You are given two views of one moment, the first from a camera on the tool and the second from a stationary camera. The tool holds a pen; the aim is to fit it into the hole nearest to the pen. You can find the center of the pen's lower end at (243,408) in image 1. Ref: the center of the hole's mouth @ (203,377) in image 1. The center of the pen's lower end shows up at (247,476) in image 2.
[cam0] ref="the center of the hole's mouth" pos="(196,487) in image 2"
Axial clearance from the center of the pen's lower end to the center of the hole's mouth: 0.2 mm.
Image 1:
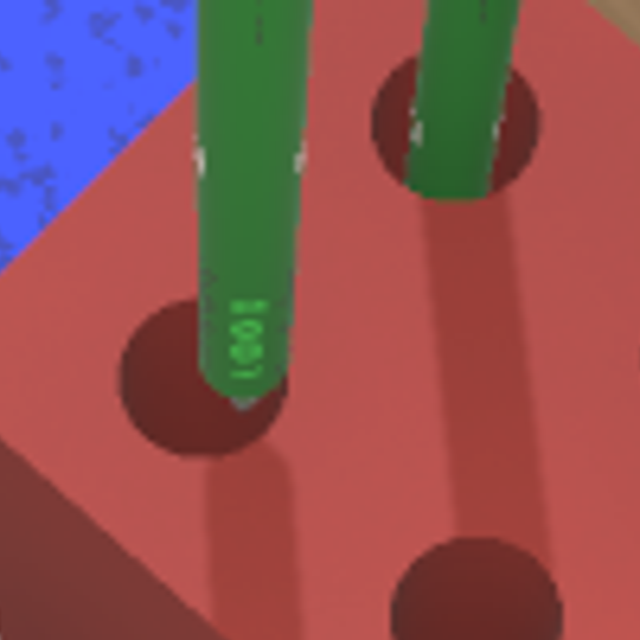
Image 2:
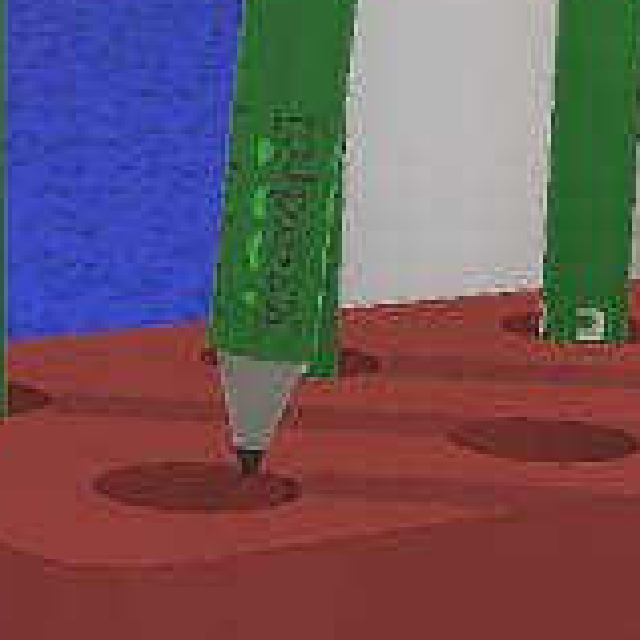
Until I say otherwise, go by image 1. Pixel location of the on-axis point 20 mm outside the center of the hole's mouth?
(202,221)
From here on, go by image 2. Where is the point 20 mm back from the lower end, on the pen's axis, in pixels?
(280,181)
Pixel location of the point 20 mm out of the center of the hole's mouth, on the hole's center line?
(203,185)
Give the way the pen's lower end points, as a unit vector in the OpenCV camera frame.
[-0.14, 0.93, 0.35]
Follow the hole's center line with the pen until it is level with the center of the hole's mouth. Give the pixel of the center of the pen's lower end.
(247,479)
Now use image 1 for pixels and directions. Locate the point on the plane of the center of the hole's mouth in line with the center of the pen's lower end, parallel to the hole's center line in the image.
(243,409)
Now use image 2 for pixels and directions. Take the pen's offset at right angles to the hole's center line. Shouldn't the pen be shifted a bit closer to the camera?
Yes
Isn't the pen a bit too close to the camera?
No
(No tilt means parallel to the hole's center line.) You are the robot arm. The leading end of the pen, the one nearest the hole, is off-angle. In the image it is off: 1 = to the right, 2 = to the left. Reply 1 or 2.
2
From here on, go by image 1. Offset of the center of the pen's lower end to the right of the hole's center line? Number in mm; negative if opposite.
3
